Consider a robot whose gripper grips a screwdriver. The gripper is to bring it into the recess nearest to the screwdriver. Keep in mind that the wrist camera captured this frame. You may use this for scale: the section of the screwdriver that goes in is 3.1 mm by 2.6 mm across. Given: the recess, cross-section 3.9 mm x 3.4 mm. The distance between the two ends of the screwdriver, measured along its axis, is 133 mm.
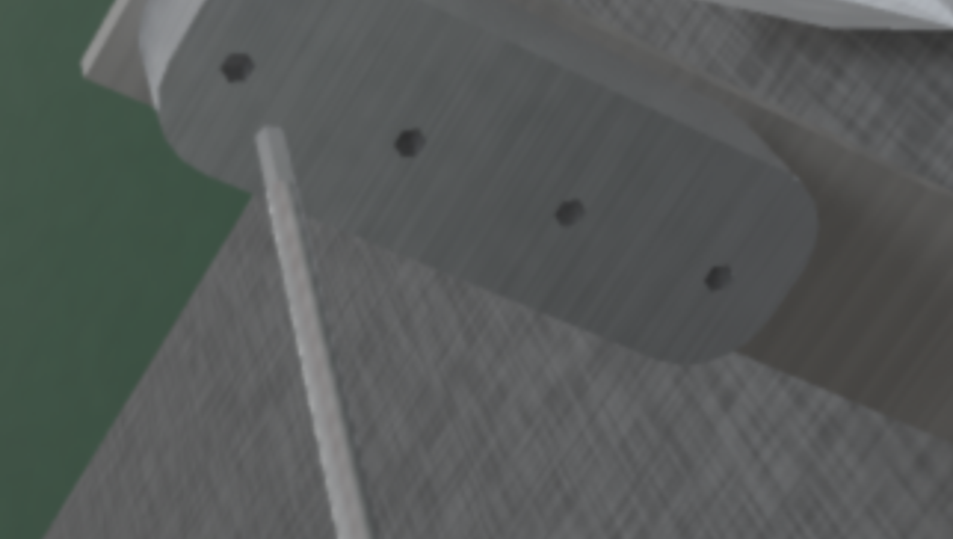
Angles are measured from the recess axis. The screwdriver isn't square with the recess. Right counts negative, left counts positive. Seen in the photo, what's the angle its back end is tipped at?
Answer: 5°
